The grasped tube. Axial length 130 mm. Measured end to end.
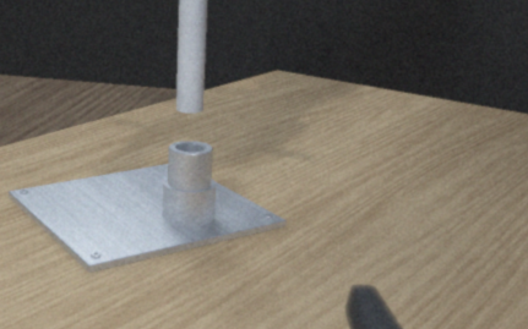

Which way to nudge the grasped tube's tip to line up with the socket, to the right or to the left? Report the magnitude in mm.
right, 0.9 mm
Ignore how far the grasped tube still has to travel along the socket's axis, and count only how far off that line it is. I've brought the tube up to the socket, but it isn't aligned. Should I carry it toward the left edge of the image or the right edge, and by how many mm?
The right edge, 0.9 mm
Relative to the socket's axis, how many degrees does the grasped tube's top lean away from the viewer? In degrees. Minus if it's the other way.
0
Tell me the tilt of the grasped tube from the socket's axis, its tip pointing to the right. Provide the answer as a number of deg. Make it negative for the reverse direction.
0
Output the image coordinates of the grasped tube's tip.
(189, 109)
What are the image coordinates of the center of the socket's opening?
(190, 147)
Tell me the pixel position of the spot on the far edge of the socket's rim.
(190, 143)
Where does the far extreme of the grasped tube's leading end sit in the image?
(189, 106)
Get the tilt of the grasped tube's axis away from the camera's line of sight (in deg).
75 deg
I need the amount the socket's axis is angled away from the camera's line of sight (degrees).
72 deg
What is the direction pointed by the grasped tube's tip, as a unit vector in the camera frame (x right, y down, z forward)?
[-0.01, 0.93, 0.36]
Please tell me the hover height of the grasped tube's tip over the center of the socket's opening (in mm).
15.9 mm
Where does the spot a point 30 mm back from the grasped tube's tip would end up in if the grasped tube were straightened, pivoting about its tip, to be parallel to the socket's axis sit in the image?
(192, 34)
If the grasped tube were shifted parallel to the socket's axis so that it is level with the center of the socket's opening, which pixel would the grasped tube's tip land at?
(188, 147)
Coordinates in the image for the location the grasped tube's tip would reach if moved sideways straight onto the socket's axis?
(192, 109)
